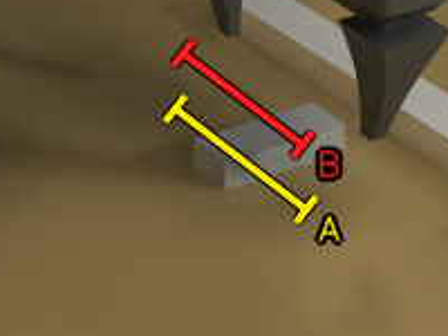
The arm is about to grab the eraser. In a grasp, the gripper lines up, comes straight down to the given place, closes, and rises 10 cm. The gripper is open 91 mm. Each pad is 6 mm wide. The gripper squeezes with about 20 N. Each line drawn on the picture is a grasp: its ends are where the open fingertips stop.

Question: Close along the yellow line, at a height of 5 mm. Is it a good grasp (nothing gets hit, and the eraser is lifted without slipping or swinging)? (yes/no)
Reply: yes
